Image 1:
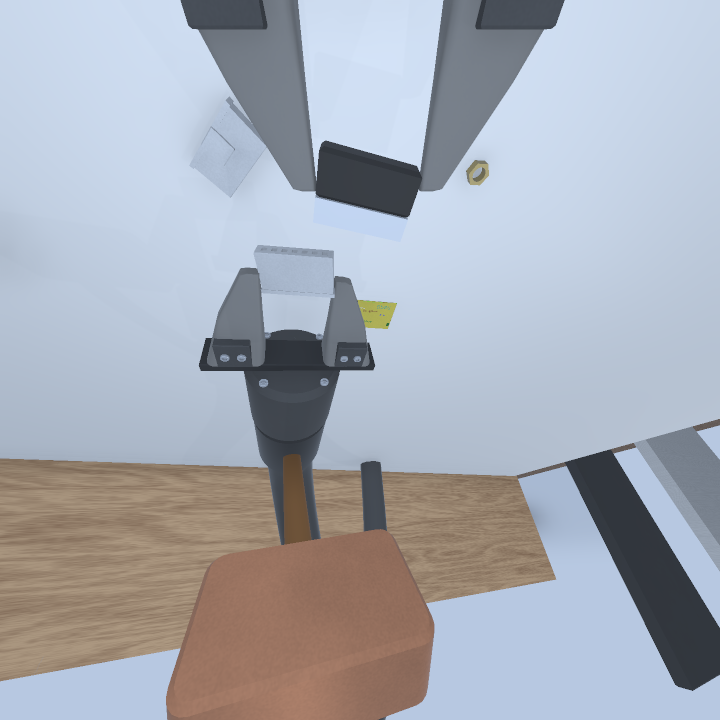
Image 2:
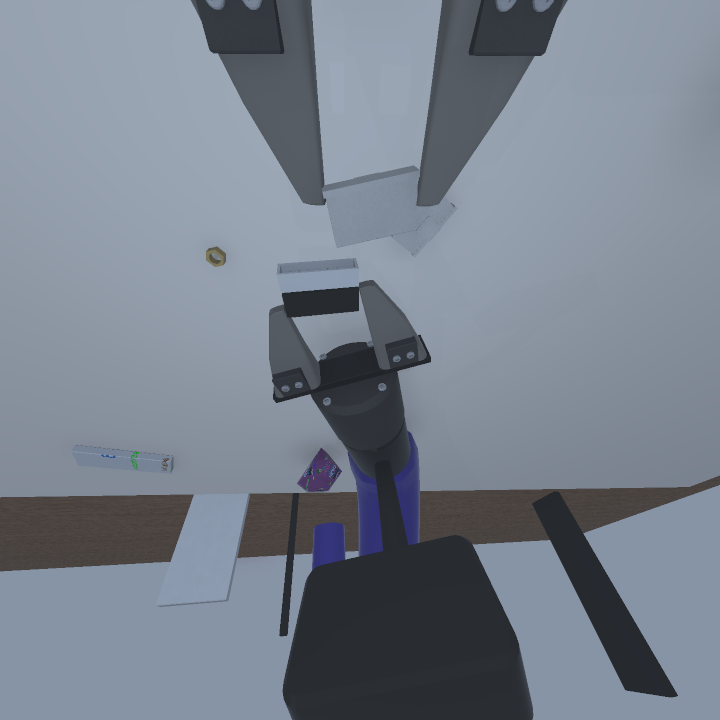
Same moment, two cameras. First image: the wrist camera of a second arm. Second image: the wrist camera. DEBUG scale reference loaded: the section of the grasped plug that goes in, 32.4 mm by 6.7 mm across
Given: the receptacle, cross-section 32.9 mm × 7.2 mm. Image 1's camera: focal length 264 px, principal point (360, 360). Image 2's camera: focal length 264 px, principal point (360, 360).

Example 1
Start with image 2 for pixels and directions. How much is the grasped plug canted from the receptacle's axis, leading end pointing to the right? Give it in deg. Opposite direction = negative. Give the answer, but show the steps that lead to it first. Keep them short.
Leading end at (375, 235)
10 mm back along its center line: (372, 209)
If it were straight, that would be at (376, 208)
The difference has a component of 3.9 px to the left
At about 2.66 px/mm, that's 3.9 / 2.66 = 1.5 mm
Its tail end leans asin(1.5 / 10) = 9° that way, so its leading end points to the right
=> +9

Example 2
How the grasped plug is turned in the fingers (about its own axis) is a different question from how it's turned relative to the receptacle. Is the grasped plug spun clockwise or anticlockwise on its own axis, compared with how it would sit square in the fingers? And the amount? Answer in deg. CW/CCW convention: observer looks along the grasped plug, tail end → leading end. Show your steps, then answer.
Across its leading end, its midline runs from (335, 244) to (414, 227)
Square in the fingers, that would run from (335, 241) to (415, 230)
So it's rolled about 11° anticlockwise
=> Anticlockwise, 11°

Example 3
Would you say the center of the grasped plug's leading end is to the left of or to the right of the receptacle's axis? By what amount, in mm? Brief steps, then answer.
Leading end at (375, 235), receptacle at (317, 265)
Gap along the axis ≈ 13.4 mm
Pushed straight in, it lands at (373, 267)
Its miss has a component of 55.8 px to the right
Scale that way ≈ 2.27 px/mm
Offset = 55.8 / 2.27 = 24.6 mm
=> Right, 24.6 mm

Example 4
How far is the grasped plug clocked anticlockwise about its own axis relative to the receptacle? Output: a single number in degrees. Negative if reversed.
+1
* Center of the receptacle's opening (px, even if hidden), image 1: (357, 227)
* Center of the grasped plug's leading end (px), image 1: (294, 251)
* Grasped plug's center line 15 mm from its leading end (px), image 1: (298, 282)
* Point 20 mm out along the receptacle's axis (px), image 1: (348, 269)
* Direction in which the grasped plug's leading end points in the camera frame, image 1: [0.07, -0.63, -0.77]
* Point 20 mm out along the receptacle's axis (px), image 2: (311, 217)
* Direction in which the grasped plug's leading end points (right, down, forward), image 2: [0.14, 0.65, 0.74]
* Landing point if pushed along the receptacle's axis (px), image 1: (295, 218)
